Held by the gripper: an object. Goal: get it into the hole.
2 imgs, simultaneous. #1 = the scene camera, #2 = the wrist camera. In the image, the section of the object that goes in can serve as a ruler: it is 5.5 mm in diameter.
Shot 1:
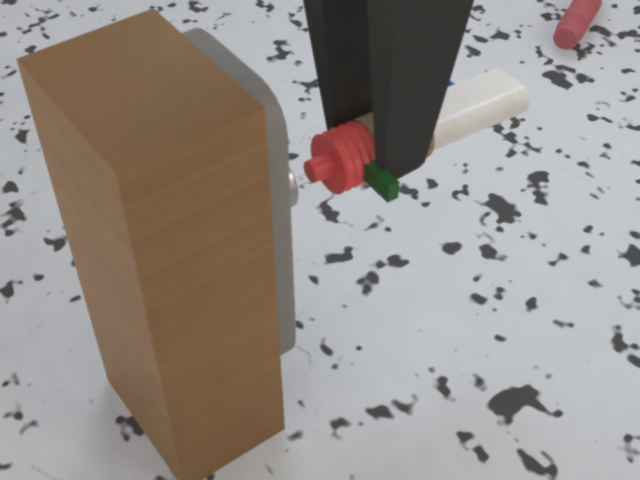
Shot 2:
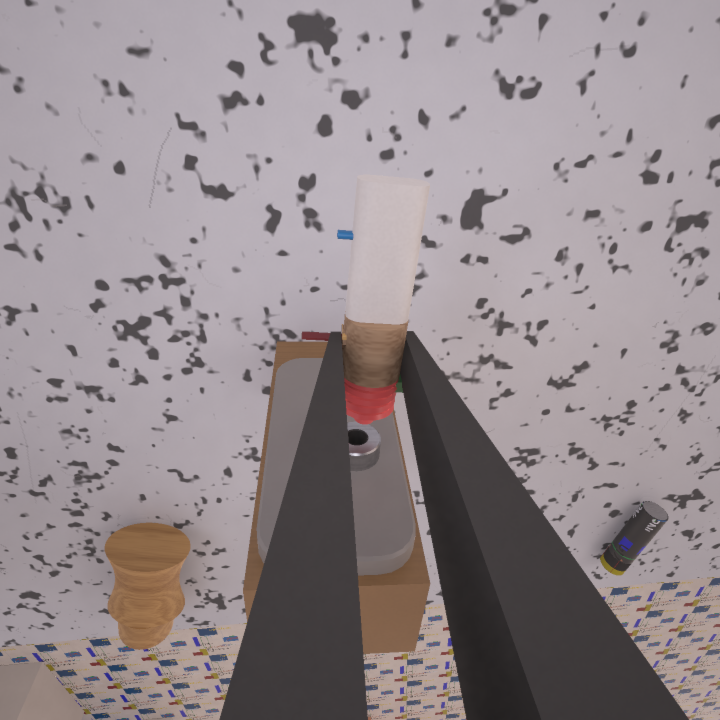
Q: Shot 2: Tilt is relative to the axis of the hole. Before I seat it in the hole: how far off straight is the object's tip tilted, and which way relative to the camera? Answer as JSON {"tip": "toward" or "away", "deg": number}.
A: {"tip": "toward", "deg": 2}
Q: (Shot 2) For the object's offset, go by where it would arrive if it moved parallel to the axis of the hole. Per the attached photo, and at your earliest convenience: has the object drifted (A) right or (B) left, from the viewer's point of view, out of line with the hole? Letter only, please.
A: A
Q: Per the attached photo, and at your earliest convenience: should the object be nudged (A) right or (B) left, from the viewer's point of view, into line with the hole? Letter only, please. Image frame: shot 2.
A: B
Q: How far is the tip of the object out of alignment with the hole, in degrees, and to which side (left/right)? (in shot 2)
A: 2 degrees, left
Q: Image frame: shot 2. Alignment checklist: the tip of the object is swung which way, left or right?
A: left
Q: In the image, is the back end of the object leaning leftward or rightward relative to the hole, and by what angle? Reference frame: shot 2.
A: Rightward, 2°
